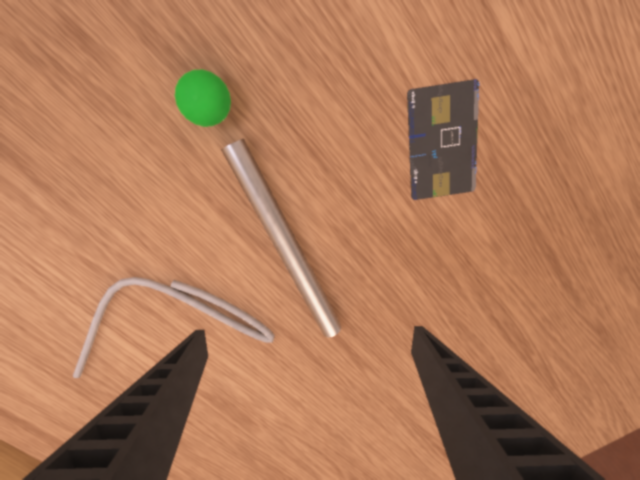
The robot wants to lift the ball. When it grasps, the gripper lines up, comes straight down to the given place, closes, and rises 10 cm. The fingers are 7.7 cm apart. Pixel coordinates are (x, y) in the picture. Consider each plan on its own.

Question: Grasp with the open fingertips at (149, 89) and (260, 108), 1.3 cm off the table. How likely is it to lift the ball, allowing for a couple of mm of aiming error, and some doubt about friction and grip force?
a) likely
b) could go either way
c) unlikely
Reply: a

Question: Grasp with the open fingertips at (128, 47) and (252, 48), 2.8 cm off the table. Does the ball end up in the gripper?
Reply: No

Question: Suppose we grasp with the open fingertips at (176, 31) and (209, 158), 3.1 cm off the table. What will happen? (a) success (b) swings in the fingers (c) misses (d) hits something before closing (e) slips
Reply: e

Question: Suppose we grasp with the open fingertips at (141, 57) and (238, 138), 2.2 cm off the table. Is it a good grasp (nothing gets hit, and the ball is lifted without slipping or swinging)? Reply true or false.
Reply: true

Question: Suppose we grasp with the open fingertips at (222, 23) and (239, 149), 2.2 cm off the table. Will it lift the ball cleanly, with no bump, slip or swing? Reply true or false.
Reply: false
